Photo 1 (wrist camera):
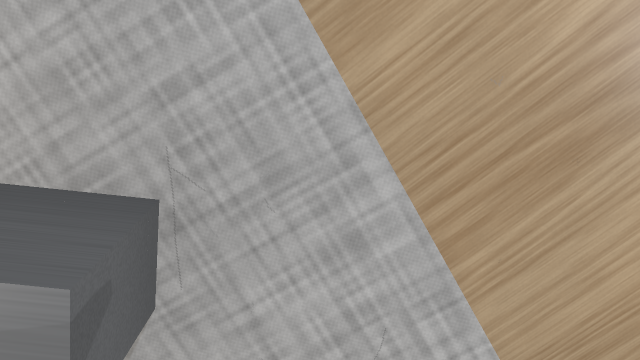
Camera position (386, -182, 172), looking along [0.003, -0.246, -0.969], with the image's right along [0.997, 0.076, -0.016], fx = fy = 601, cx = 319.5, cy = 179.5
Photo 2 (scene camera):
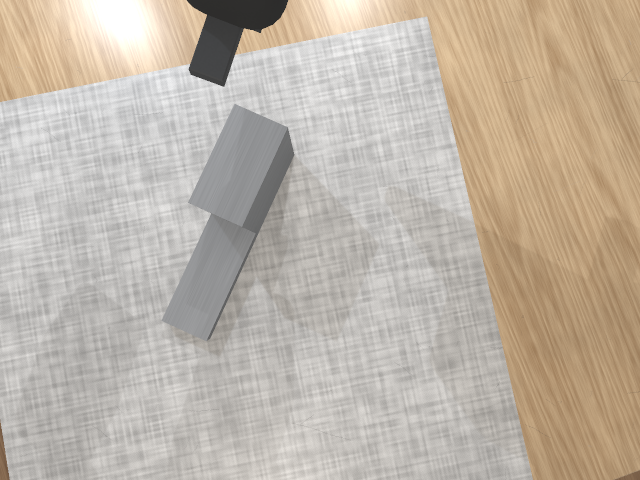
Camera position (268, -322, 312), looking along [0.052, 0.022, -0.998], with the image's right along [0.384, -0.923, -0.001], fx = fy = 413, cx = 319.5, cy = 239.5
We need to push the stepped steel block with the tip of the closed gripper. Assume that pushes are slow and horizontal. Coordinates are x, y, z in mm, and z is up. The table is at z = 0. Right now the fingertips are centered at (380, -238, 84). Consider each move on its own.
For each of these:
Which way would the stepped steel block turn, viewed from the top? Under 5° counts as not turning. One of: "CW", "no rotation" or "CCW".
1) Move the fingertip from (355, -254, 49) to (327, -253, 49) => no rotation
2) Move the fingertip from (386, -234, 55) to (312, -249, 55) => no rotation
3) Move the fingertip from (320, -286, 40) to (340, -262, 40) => CCW
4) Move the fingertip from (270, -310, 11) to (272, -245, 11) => CW
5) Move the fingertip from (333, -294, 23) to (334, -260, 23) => CCW
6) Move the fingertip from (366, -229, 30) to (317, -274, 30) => CW
